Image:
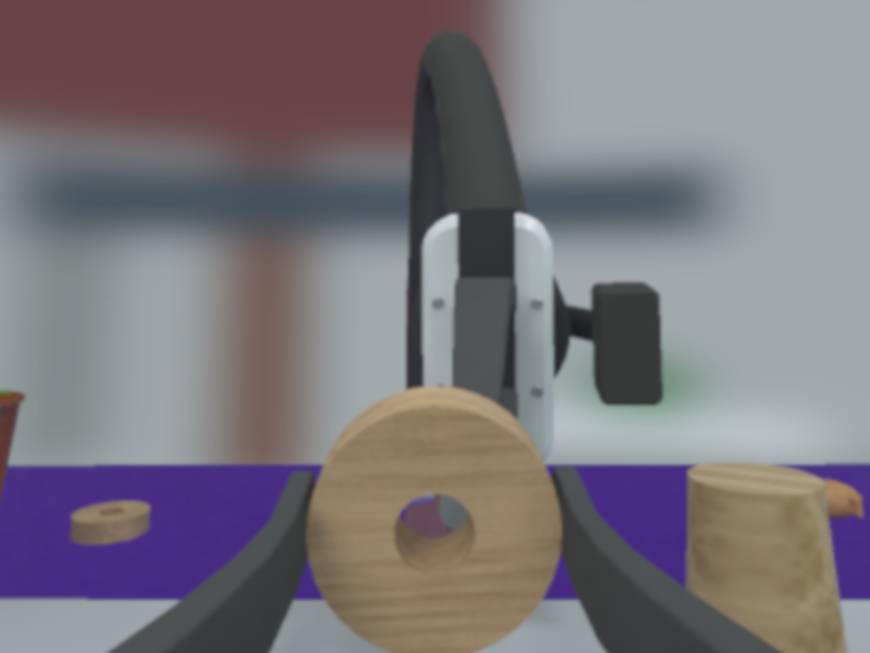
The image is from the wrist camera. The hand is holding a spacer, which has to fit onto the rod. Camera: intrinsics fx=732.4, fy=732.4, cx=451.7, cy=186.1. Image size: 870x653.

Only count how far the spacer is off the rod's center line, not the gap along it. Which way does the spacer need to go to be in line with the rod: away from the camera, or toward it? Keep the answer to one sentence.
It needs to go away from the camera.
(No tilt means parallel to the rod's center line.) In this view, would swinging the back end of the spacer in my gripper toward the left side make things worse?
No
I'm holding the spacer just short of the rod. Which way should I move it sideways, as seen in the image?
Right.
